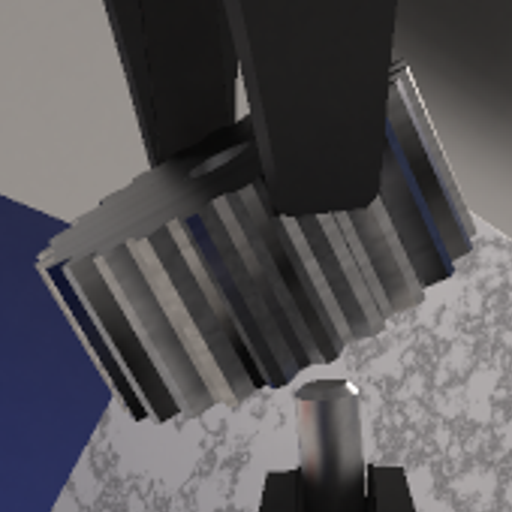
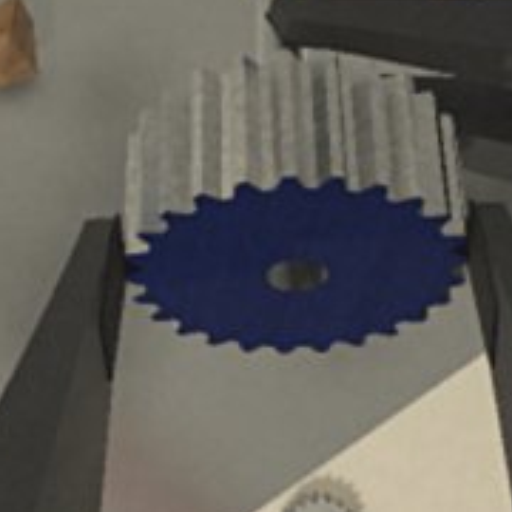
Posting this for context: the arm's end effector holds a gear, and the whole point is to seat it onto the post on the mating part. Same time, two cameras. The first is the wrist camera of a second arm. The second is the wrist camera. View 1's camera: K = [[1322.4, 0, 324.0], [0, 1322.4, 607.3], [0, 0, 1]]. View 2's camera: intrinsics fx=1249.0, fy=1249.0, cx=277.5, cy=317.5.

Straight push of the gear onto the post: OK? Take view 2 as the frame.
Not yet. Tilt the gear's tail end 23 degrees toward the viewer, pivoting on its leading end. Move the gear 0.9 mm to the left and 3.3 mm toward the viewer. Then slide it straight on.
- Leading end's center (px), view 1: (294, 313)
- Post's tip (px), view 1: (325, 383)
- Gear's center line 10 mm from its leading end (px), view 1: (255, 237)
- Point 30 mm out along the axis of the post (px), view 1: (302, 124)
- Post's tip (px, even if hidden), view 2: (283, 106)
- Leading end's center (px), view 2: (291, 158)
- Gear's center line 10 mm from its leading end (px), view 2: (294, 217)
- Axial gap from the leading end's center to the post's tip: 9.1 mm
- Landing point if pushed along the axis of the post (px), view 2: (290, 126)
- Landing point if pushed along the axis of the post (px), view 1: (301, 389)
